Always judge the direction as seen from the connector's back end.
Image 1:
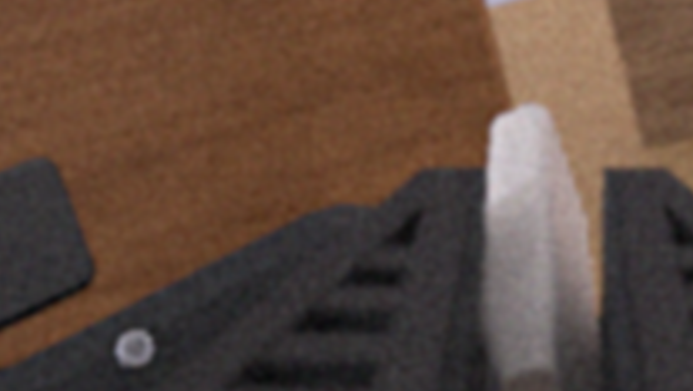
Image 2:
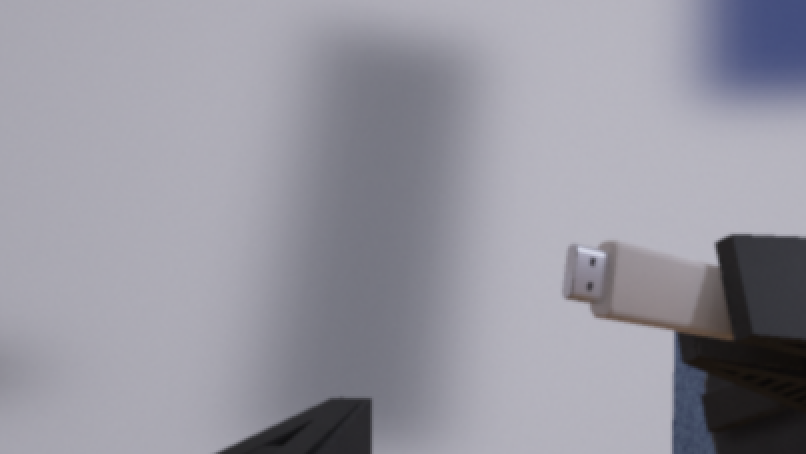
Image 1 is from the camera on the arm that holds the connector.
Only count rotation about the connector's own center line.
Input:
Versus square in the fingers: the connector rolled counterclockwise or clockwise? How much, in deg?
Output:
19 degrees counterclockwise

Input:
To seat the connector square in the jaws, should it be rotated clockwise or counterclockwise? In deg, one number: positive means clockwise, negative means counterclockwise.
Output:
19
